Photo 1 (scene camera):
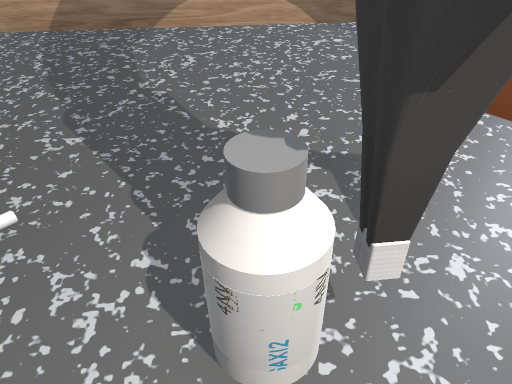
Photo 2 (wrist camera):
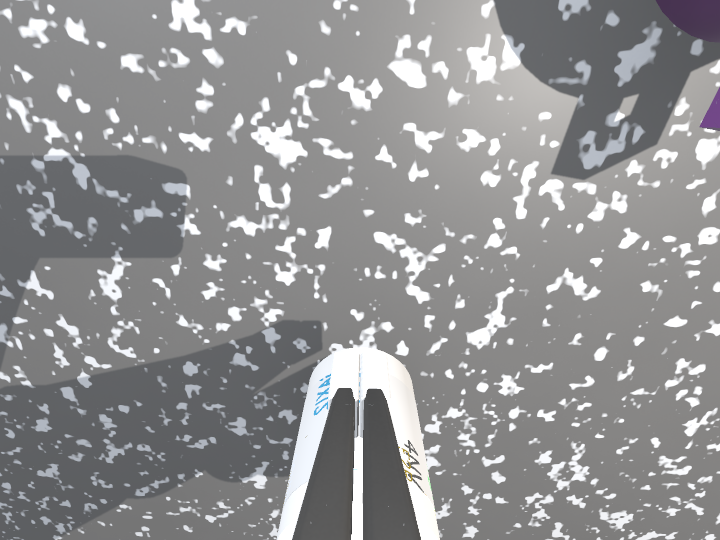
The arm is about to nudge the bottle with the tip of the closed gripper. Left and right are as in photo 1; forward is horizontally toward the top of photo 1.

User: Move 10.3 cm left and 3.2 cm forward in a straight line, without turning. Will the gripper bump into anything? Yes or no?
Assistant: Yes
